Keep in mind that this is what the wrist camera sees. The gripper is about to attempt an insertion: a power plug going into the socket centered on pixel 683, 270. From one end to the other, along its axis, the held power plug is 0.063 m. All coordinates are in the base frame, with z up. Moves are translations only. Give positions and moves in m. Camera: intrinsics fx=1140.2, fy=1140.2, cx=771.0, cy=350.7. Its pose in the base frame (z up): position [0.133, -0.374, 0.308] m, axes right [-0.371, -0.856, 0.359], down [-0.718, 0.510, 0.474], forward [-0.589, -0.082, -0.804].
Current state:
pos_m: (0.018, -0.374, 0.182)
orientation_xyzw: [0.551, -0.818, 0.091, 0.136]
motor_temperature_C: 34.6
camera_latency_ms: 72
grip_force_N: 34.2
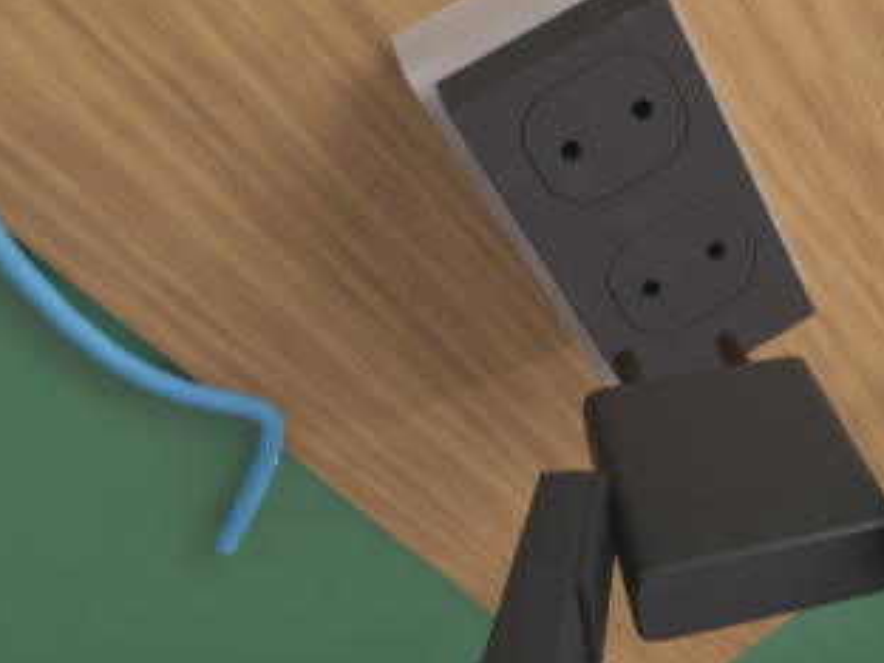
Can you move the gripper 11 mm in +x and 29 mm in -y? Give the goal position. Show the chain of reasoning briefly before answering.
Now at (0.018, -0.374, 0.182)
Move by (0.011, -0.029, 0.000)
x: 0.018 + 0.011 = 0.029
y: -0.374 - 0.029 = -0.403
z: 0.182 + 0.000 = 0.182
Answer: (0.029, -0.403, 0.182)
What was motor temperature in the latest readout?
34.6 C
